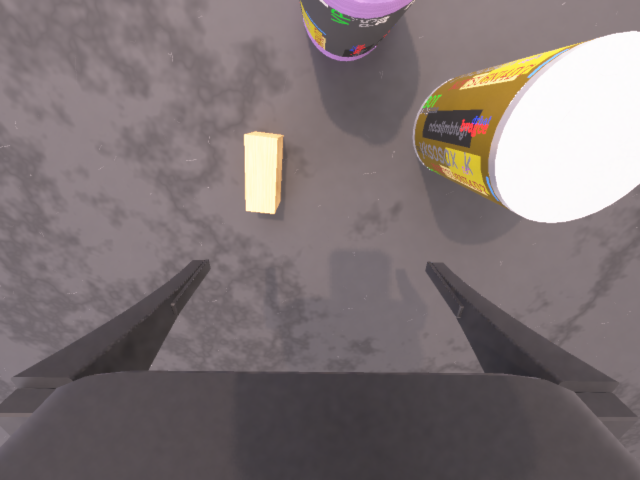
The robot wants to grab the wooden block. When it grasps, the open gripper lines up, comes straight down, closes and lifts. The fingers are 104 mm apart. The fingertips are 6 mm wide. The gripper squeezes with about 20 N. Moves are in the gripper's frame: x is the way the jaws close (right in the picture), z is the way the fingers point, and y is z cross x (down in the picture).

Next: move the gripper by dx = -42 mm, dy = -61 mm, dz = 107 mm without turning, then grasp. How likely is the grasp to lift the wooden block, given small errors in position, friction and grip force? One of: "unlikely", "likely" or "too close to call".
unlikely

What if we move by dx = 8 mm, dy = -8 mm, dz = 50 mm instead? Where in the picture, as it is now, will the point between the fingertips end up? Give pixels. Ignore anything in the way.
(330, 213)

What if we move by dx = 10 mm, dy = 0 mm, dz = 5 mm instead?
(337, 260)

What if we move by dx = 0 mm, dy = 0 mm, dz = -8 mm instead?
(318, 274)

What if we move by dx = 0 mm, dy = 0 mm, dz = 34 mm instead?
(318, 235)
